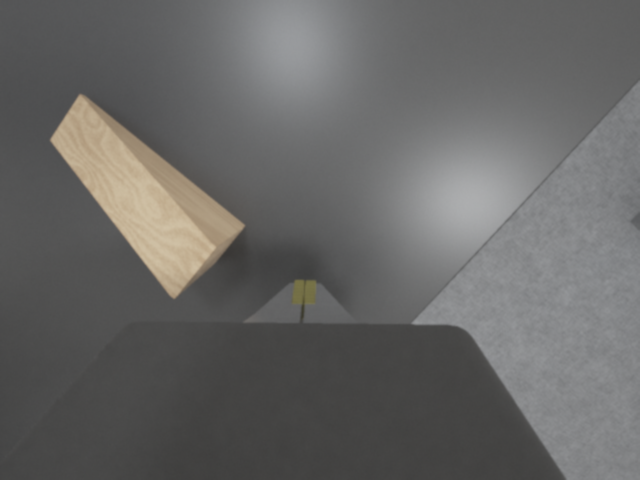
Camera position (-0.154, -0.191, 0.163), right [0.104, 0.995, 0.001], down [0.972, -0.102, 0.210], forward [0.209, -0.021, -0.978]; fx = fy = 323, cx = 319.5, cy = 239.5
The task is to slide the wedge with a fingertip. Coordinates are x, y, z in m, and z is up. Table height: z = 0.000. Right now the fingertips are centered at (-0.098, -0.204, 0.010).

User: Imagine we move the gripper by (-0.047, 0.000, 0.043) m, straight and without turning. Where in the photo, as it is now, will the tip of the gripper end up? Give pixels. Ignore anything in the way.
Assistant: (282, 201)

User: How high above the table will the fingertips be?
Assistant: 0.052 m

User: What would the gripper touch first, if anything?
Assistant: Nothing

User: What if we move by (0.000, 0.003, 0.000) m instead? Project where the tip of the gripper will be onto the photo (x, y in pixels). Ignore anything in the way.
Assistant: (310, 287)

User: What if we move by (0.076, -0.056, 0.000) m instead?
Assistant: (220, 427)
